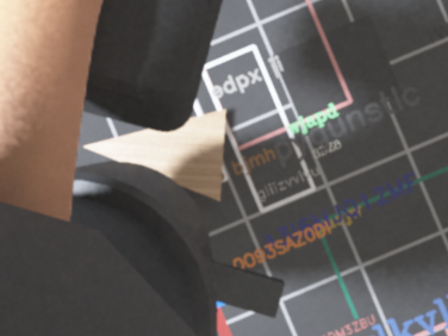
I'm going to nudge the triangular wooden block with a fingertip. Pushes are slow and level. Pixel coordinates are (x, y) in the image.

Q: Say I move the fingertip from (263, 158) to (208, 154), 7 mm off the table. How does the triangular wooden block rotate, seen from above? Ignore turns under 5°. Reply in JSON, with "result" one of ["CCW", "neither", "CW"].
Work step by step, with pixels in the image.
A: In the image, it goes mostly left.
The center of mass is at (176, 151).
The push's line passes through the center of mass.
Pushing left, through the center of mass, slides it with almost no turn.
Answer: {"result": "neither"}
